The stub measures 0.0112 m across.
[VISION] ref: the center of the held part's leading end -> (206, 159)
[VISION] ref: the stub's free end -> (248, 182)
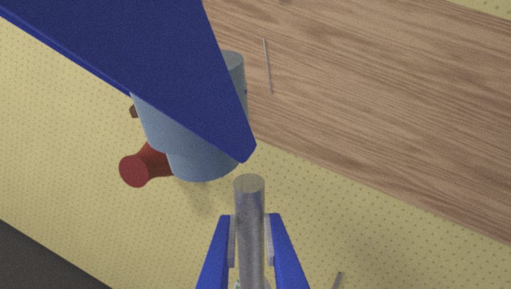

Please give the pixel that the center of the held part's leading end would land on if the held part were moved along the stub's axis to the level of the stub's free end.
(210, 190)
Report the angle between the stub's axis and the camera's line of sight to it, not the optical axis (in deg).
53
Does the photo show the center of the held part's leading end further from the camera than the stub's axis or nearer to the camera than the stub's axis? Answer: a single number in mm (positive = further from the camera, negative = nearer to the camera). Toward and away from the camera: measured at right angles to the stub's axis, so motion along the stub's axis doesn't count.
-2.5
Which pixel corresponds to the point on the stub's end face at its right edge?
(264, 181)
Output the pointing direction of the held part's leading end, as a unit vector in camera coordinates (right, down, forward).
[0.08, 0.84, 0.54]
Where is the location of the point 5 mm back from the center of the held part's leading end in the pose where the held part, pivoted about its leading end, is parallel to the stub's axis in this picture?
(205, 144)
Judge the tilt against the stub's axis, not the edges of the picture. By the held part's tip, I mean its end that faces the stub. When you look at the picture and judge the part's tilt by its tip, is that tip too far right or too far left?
The tip is too far right.
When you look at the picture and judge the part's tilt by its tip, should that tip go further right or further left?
The tip should go further left.
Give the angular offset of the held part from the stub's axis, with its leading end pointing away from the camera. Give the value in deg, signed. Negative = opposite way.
4
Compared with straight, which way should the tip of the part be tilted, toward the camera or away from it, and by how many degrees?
Toward the camera, 4°
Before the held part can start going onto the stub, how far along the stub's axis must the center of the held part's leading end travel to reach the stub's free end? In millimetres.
12.4 mm
